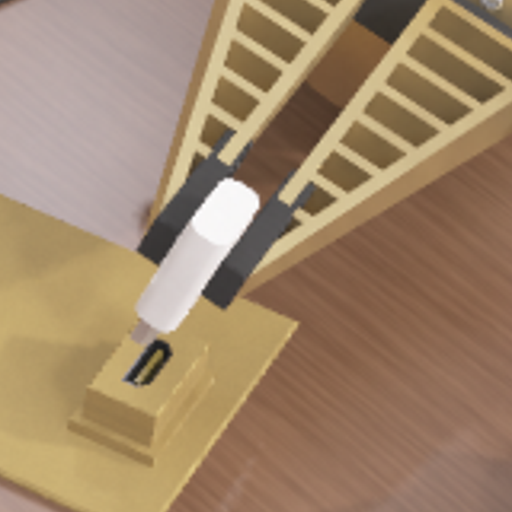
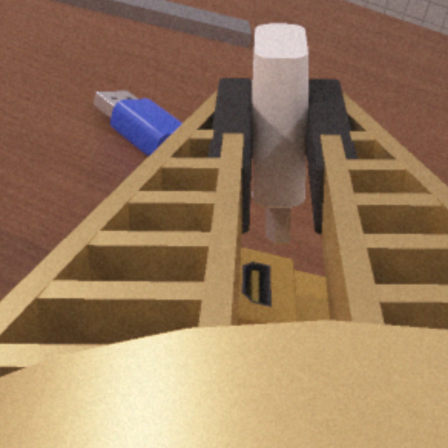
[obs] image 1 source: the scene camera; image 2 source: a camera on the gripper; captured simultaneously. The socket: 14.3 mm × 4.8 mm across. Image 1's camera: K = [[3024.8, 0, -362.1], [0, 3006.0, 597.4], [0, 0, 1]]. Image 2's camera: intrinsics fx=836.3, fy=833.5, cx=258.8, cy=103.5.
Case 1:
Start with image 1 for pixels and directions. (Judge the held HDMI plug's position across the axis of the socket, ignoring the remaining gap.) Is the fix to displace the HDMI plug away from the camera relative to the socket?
Yes
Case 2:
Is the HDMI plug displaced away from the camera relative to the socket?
No
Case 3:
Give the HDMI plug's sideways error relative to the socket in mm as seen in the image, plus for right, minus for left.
-1 mm
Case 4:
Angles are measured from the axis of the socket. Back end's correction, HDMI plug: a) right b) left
b
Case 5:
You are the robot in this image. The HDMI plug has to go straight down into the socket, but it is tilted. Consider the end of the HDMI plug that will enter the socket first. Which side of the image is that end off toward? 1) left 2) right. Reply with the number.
1
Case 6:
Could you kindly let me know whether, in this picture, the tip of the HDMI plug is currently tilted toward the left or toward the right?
The tip is tilted toward the left.
